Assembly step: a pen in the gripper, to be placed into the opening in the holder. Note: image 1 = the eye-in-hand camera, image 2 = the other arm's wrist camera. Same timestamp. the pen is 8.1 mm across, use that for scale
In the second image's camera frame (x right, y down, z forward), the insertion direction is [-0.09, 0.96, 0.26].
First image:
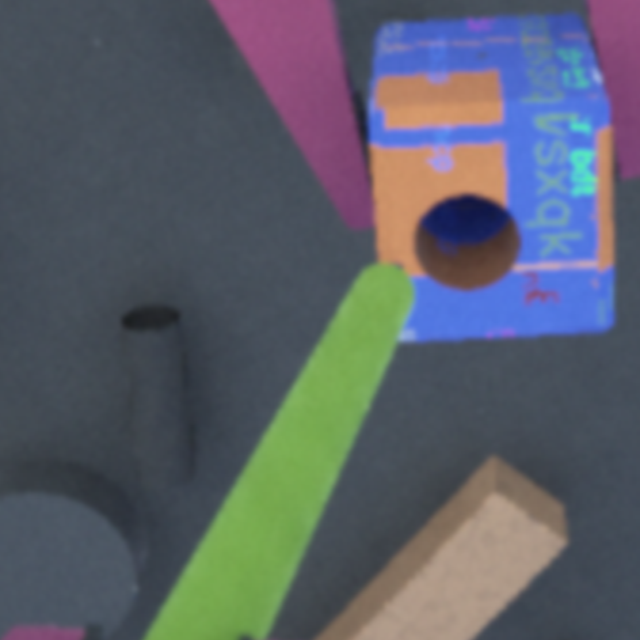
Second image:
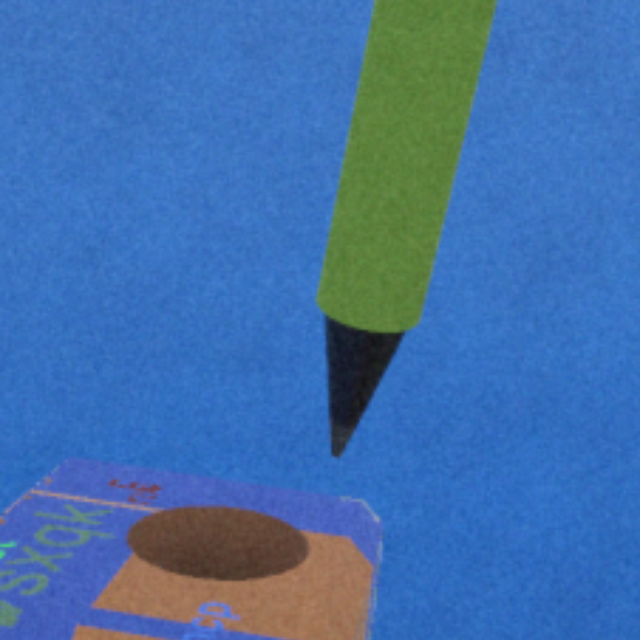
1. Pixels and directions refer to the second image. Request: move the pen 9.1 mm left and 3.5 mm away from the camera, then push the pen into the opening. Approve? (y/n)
No. Tilt the pen's tail end 5° left and 12° away from the camera, pivoting on its leading end. Then make that move, and slide it straight in.
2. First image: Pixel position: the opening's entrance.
(467, 242)
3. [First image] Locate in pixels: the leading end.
(399, 265)
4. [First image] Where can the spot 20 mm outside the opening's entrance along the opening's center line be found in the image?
(471, 309)
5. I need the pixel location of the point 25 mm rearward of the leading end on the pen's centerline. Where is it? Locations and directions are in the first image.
(370, 321)
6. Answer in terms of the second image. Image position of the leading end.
(336, 454)
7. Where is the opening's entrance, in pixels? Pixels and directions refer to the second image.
(218, 540)
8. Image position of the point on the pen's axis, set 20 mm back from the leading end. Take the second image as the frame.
(386, 225)
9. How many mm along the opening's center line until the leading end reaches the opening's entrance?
9.9 mm
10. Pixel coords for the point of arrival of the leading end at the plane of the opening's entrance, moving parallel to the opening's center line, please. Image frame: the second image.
(324, 566)
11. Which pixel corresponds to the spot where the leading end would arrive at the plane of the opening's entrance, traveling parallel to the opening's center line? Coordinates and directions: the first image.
(400, 234)
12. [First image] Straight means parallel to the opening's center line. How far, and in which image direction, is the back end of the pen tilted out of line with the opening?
7° to the left
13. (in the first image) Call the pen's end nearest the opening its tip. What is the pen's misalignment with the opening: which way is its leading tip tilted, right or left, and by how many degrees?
Right, 7 degrees
